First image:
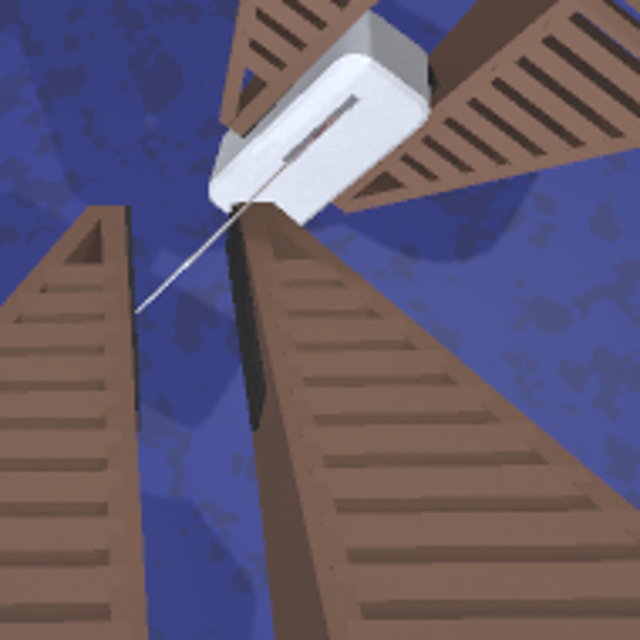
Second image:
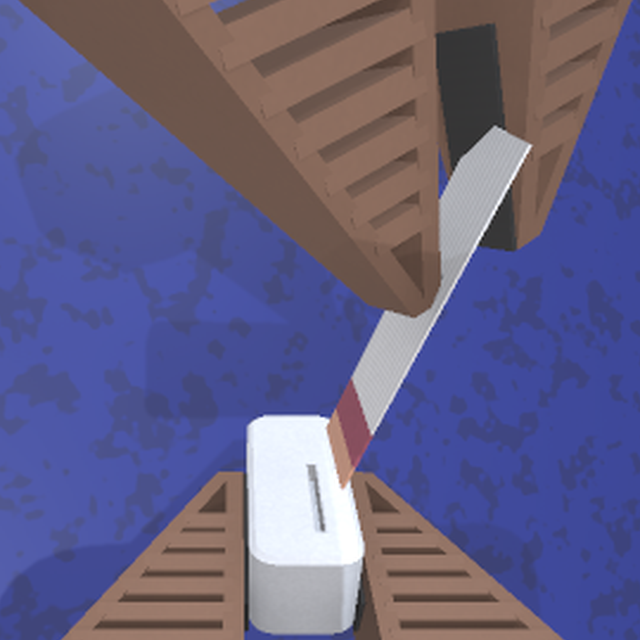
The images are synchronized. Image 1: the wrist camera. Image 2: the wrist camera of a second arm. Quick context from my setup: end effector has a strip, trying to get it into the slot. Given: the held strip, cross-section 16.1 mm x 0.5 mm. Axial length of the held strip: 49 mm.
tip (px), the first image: (302, 149)
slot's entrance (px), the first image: (319, 131)
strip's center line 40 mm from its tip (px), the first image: (184, 265)
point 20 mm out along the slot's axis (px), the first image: (307, 207)
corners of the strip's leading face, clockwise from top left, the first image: (270, 178), (335, 116), (337, 118), (272, 180)
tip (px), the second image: (334, 456)
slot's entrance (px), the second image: (315, 494)
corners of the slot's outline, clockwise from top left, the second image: (307, 463), (315, 463), (325, 530), (316, 530)
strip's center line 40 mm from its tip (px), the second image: (464, 206)
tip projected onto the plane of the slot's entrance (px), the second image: (330, 494)
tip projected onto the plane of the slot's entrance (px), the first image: (307, 123)

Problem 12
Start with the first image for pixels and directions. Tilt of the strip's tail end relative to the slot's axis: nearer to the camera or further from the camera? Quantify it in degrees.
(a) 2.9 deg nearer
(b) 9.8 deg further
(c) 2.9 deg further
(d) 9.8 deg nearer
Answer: d

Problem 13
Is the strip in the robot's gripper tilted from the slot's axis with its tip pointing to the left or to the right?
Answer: right

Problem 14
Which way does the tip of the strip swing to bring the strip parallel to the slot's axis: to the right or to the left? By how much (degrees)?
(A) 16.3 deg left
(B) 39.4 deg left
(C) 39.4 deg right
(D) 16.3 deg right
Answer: A

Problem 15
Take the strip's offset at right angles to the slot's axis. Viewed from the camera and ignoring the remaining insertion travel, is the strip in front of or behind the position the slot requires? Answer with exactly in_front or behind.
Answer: in_front

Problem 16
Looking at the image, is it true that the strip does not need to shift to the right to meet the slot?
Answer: No

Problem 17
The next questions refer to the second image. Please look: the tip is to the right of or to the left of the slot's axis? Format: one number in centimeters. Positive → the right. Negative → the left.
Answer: 0.2

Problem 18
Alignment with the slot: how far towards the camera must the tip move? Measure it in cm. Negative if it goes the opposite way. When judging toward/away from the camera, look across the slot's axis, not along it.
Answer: 0.0

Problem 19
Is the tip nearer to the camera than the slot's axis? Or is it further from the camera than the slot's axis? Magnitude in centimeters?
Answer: 0.0 cm
